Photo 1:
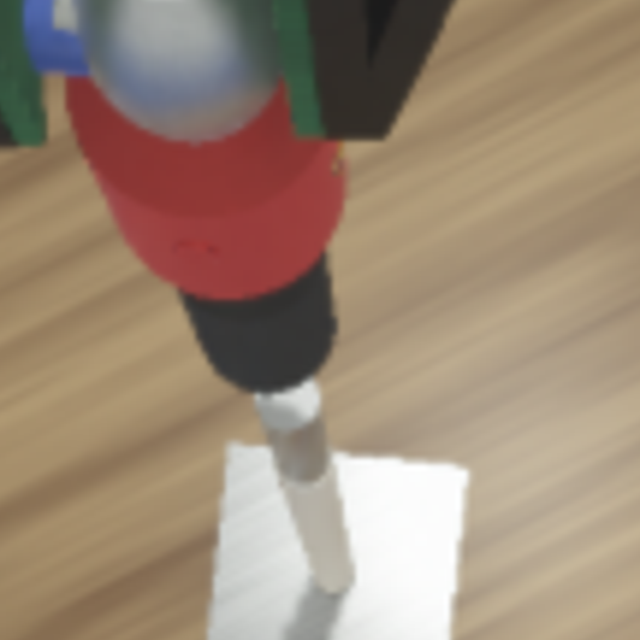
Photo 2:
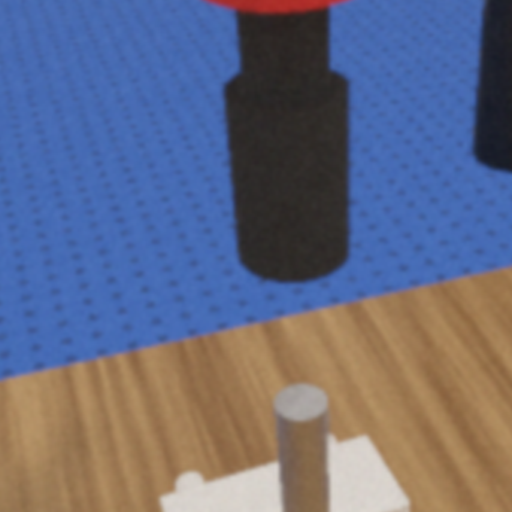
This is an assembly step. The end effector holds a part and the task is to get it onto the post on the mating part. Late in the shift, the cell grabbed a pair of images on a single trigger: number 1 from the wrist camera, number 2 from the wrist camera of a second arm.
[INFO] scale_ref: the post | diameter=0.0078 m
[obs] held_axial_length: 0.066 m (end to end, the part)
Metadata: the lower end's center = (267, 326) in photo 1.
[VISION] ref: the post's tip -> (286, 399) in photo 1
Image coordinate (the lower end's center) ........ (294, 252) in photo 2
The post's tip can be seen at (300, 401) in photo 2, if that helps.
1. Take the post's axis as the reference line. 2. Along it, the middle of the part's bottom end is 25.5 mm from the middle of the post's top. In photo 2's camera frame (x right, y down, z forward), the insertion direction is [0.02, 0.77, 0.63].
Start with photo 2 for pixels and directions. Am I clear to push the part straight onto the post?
Yes. It's lined up and straight, so slide it straight on.

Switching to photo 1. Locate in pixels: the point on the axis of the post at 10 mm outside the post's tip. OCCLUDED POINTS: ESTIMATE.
(279, 373)

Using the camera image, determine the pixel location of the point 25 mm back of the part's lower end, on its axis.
(240, 228)

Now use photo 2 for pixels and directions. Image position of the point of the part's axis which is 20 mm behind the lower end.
(287, 105)

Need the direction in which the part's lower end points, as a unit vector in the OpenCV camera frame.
[0.02, 0.77, 0.63]

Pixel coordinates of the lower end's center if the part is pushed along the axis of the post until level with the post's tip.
(300, 401)

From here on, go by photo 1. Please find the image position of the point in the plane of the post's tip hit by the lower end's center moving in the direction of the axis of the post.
(286, 399)
